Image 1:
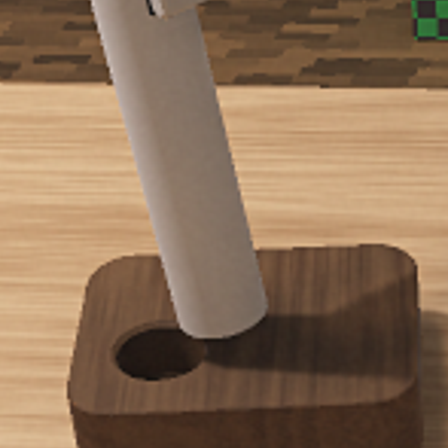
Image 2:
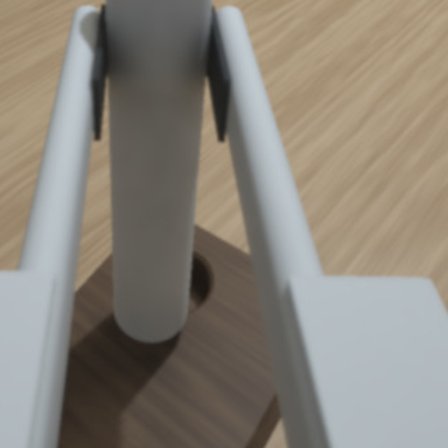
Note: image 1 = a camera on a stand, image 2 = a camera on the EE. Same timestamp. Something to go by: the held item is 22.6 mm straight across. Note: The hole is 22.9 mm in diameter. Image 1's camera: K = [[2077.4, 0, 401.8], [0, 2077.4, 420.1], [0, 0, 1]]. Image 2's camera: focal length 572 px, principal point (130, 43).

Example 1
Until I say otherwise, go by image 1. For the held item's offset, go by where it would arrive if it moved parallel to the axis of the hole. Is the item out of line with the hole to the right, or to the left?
right
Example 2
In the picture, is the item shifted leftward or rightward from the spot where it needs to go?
It's shifted rightward.
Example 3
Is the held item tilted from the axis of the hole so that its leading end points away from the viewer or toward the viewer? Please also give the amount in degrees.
Toward, 4°
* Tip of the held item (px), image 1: (223, 312)
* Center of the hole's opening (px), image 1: (160, 349)
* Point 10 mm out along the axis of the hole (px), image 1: (155, 317)
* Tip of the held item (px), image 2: (150, 306)
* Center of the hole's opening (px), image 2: (176, 279)
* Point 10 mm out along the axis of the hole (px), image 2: (174, 260)
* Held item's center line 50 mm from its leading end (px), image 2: (153, 188)
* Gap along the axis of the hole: 8.5 mm
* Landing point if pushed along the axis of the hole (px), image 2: (152, 322)
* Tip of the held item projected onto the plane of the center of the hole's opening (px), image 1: (226, 340)
